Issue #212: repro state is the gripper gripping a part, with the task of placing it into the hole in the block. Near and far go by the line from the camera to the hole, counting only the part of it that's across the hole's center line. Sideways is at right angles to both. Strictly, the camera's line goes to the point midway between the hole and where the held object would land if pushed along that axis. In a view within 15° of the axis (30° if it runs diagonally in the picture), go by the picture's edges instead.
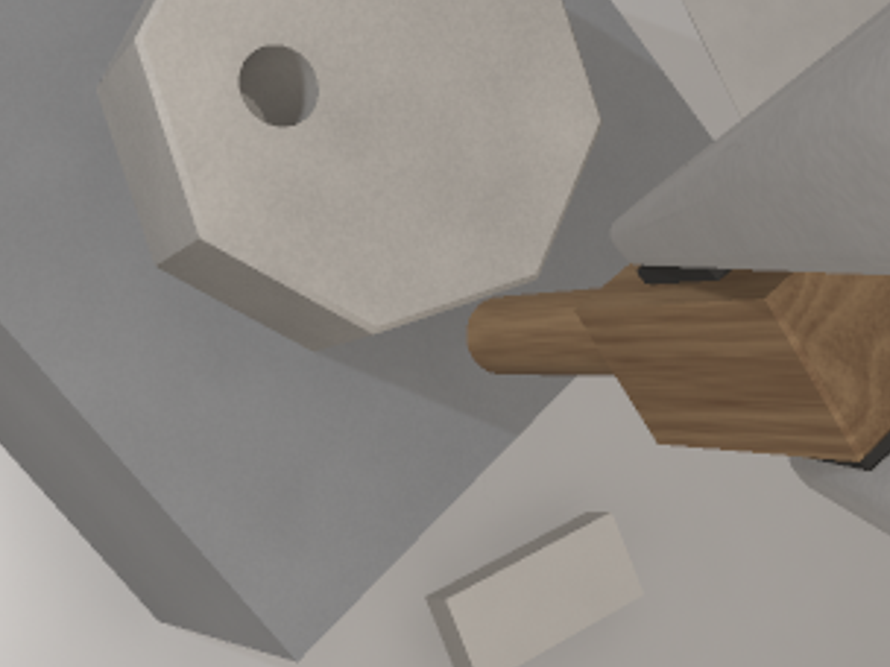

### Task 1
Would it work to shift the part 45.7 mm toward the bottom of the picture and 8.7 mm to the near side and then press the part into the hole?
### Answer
No. That move goes the wrong way. Swing the part's back end 5° toward the top of the picture, pivoting on its tip. Move the part 45.7 mm toward the top of the picture and 8.7 mm to the near side. Then push it straight in.
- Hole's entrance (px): [279, 85]
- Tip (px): [500, 335]
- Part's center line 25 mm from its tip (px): [597, 332]
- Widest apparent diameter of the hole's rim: 85 px
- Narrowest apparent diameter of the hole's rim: 76 px
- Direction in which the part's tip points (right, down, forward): [-0.43, 0.03, 0.90]
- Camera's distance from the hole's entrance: 20.9 cm
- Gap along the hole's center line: 11.9 mm
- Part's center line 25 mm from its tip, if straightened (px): [592, 313]
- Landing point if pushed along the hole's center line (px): [464, 344]
